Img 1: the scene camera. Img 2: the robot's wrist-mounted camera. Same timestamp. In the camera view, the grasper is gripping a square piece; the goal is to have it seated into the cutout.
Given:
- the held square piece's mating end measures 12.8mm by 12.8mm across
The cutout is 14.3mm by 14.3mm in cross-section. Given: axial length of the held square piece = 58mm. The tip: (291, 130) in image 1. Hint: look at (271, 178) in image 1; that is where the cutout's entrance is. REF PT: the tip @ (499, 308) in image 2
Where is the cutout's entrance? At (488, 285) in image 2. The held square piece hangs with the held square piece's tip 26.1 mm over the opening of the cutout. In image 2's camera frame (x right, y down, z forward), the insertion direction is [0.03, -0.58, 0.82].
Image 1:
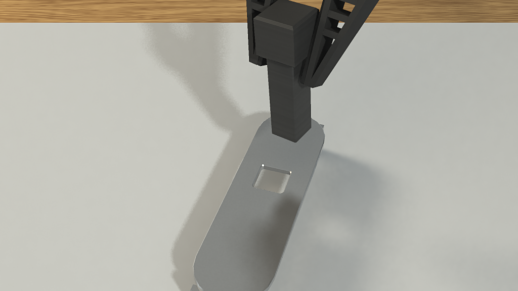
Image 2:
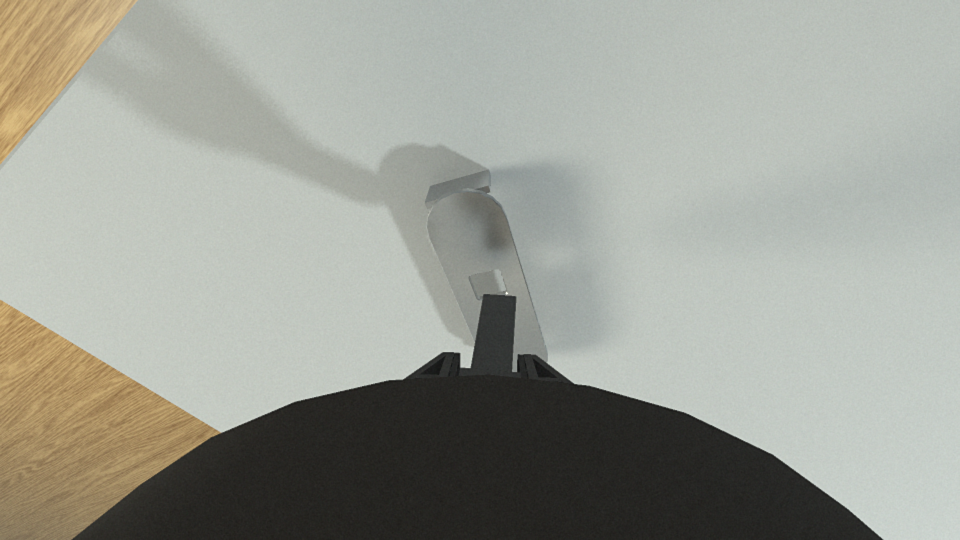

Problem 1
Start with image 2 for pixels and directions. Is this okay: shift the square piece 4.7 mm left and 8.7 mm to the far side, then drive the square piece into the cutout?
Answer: Not yet. Tilt the square piece's back end 4° right, pivoting on its tip. Twist it 17° counterclockwise, as seen from its back end. Then make that move, and guide it straight in.
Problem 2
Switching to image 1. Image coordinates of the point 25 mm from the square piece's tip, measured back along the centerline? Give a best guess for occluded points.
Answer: (289, 82)
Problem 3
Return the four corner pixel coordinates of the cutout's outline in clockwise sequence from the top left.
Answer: (261, 164), (291, 171), (282, 193), (252, 186)
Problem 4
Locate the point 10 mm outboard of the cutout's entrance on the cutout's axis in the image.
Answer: (271, 163)
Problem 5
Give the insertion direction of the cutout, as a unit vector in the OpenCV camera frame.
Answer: [0.02, 0.72, 0.70]
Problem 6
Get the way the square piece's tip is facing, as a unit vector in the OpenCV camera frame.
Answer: [0.07, 0.76, 0.65]
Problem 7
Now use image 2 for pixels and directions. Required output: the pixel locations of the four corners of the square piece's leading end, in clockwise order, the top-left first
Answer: (483, 293), (516, 296), (514, 321), (482, 319)
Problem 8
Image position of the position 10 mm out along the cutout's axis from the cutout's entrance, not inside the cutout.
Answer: (487, 299)
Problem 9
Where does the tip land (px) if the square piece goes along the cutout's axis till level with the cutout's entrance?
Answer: (498, 269)
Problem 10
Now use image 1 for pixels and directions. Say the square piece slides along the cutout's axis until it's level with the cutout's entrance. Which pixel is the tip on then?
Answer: (290, 171)
